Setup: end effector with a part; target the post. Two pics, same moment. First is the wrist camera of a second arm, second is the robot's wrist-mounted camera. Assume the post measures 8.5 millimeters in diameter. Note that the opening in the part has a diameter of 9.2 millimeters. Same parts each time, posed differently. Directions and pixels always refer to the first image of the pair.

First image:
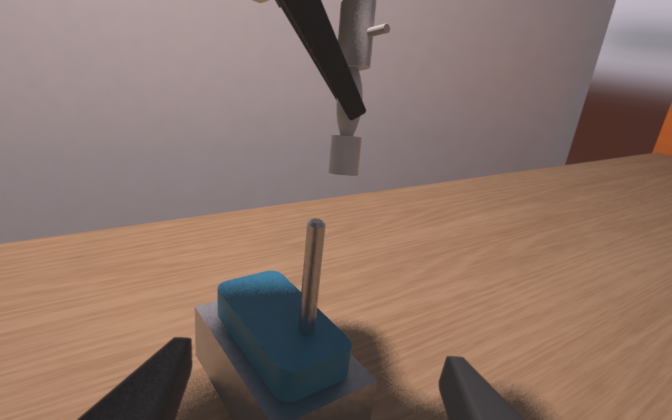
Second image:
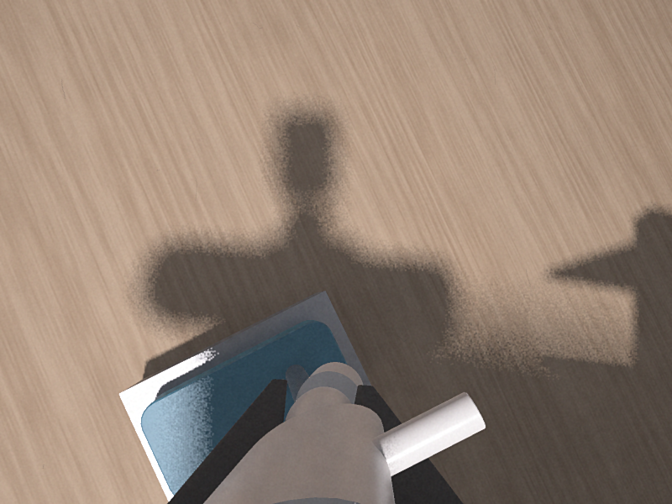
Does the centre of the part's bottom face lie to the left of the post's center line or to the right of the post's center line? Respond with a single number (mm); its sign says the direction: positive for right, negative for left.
10

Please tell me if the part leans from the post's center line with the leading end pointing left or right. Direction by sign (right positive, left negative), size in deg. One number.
1.2
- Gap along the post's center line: 23 mm

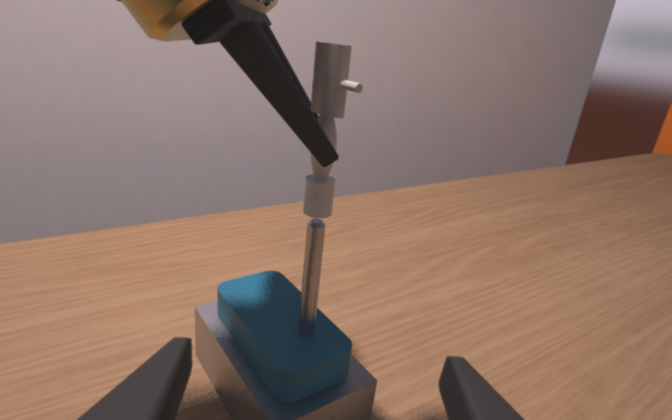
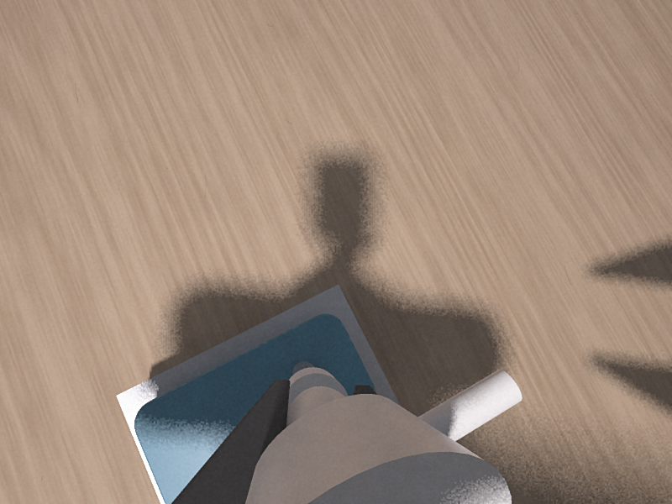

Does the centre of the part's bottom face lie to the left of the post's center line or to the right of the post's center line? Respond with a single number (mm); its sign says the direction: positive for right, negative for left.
0

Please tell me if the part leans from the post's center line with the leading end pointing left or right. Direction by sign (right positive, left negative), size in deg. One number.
0.0
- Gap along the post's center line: 4 mm

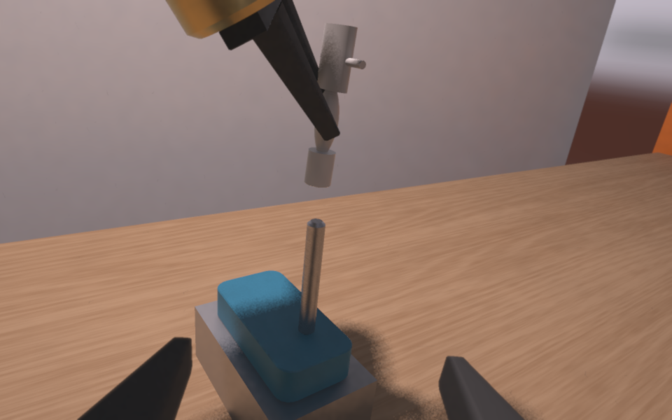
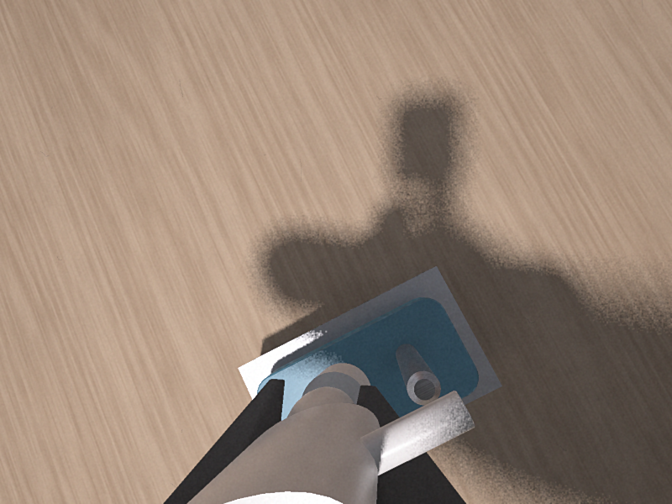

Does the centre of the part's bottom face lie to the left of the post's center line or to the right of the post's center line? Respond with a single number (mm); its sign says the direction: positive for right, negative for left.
-1

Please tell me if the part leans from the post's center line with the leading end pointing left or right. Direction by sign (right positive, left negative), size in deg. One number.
-3.1
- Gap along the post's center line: 11 mm

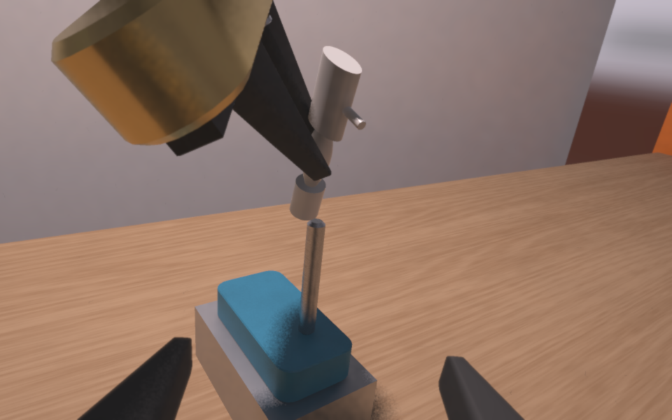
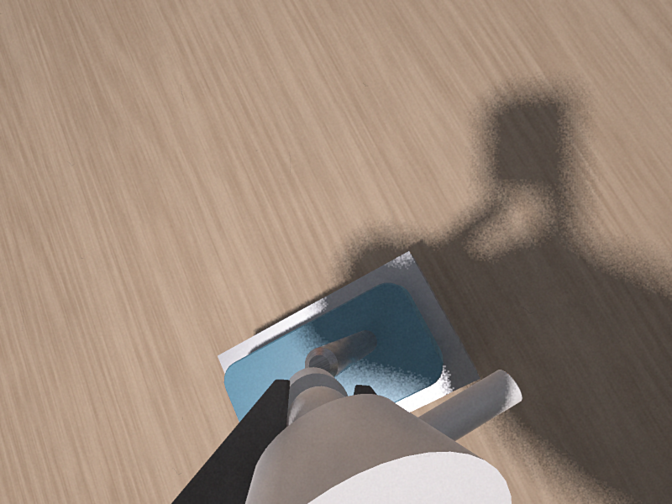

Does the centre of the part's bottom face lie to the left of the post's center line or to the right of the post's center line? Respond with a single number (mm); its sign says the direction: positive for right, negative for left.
-6

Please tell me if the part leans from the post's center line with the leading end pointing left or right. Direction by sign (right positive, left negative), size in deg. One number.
-7.3
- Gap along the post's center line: 5 mm
